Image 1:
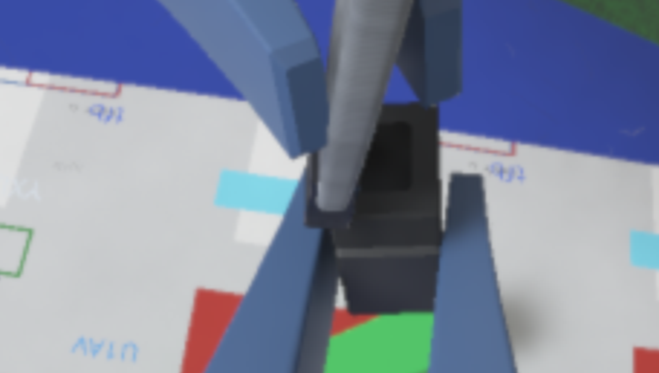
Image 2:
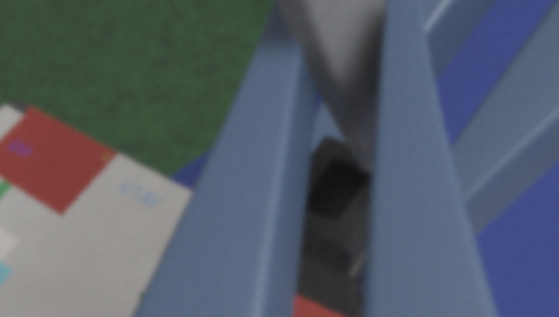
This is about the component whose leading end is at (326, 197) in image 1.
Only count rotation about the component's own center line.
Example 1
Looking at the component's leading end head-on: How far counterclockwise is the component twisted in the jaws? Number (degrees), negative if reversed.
24.0

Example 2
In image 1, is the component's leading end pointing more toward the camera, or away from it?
away

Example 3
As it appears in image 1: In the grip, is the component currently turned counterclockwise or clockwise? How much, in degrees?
clockwise, 24.0 deg

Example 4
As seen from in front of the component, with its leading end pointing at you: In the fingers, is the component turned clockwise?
no

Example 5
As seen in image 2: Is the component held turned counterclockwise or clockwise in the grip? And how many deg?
clockwise, 24.0 deg
